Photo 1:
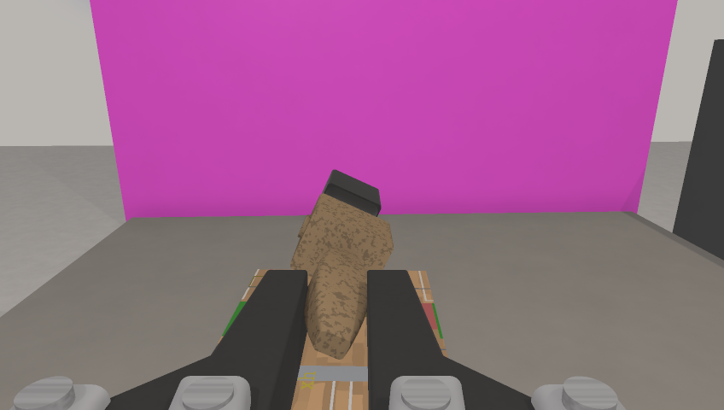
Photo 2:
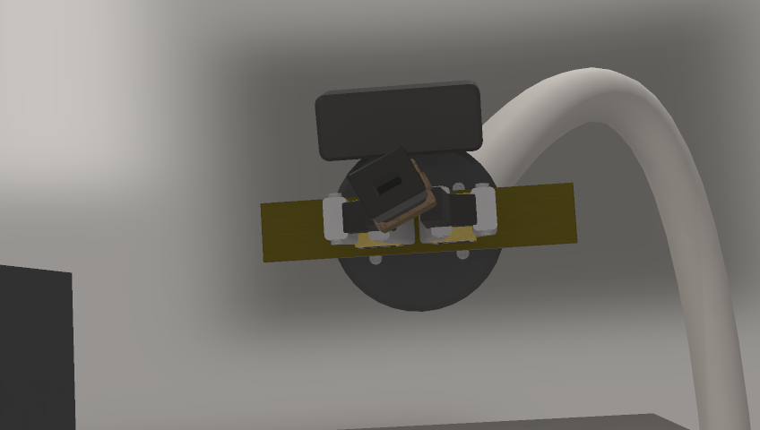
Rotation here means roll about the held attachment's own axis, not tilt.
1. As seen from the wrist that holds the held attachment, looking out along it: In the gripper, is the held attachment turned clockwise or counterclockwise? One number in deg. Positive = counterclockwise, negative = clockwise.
-25
